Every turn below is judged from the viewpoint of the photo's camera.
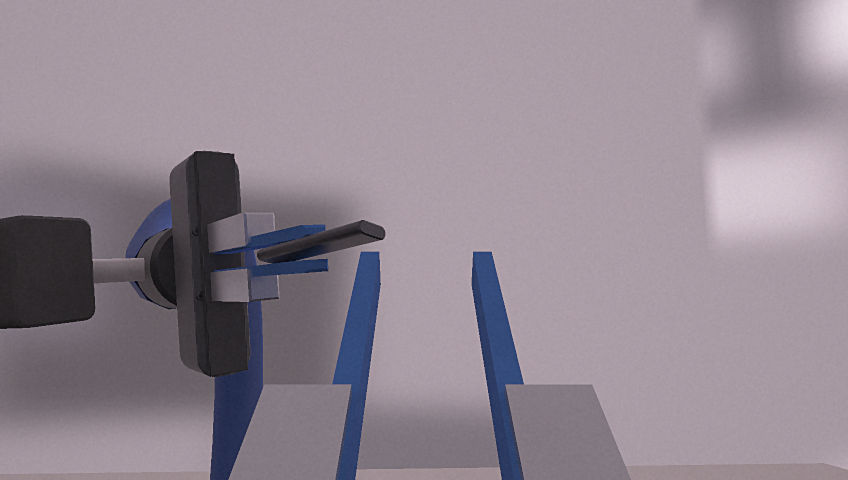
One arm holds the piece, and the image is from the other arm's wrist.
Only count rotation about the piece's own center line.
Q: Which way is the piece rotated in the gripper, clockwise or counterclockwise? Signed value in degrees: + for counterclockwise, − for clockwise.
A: -16

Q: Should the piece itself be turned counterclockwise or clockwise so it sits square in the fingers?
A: Counterclockwise
